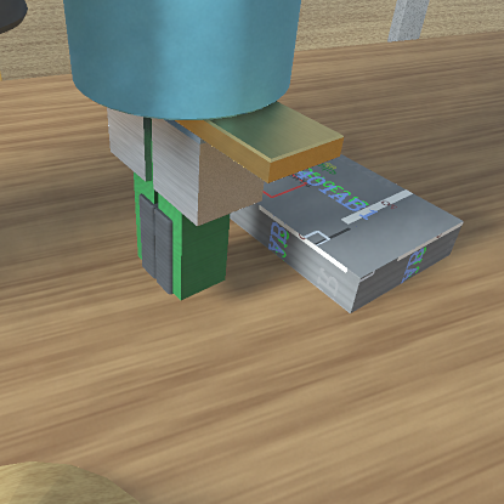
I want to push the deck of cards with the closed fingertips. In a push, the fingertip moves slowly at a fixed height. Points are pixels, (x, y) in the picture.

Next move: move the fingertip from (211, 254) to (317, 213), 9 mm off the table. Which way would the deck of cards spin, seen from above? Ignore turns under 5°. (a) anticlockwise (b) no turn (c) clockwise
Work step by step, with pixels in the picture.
In the picture, it goes mostly right.
The center of mass is at (326, 211).
The push's line passes through the center of mass.
Pushing right, through the center of mass, slides it with almost no turn.
Answer: b
